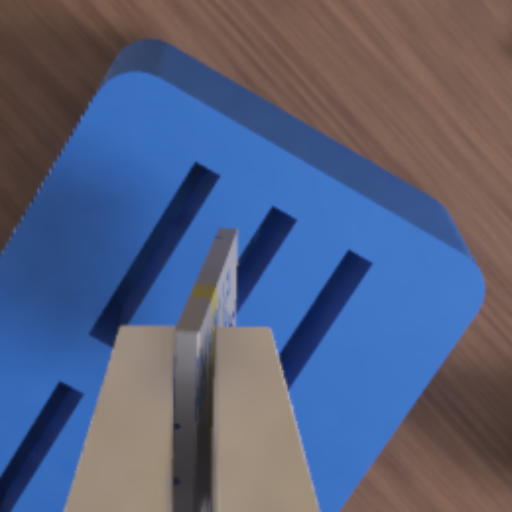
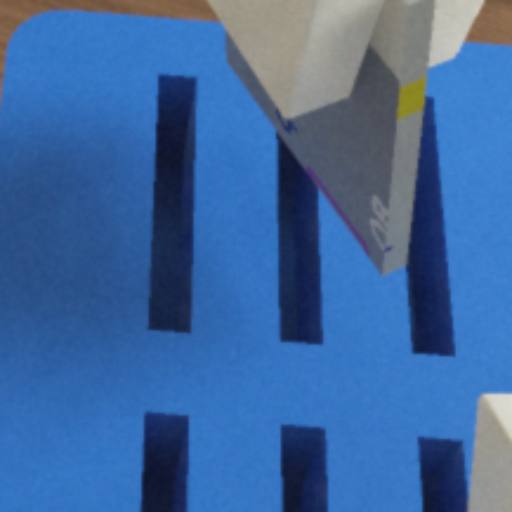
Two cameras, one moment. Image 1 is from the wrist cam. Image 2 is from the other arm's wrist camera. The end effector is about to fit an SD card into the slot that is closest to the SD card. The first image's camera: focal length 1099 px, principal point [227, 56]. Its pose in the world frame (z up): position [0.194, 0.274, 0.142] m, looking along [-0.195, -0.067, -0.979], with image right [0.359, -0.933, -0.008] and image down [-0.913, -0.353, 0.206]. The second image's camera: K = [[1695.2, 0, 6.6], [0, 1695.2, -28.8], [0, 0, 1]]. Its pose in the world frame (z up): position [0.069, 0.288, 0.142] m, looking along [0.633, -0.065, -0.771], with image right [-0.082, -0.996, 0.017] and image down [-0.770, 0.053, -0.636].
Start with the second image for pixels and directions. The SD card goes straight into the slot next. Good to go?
No. Tilt the SD card's rear end 8° to the right, pivoting on its leading end. Twist it 30° clockwise, as seen from its rear end. Then push it straight in.
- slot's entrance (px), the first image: [229, 299]
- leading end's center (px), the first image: [225, 332]
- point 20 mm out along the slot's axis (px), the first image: [228, 382]
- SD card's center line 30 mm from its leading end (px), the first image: [186, 458]
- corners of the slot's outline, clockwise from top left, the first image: [272, 205], [297, 219], [188, 389], [163, 376]
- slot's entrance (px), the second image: [298, 207]
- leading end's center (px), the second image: [311, 158]
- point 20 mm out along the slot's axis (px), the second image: [337, 66]
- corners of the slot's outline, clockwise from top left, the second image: [275, 83], [314, 86], [323, 345], [279, 341]
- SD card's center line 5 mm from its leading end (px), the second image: [312, 121]
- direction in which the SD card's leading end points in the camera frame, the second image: [0.11, 0.66, 0.74]
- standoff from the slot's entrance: 8.0 mm
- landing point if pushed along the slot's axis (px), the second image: [296, 211]
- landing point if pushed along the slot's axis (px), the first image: [226, 301]
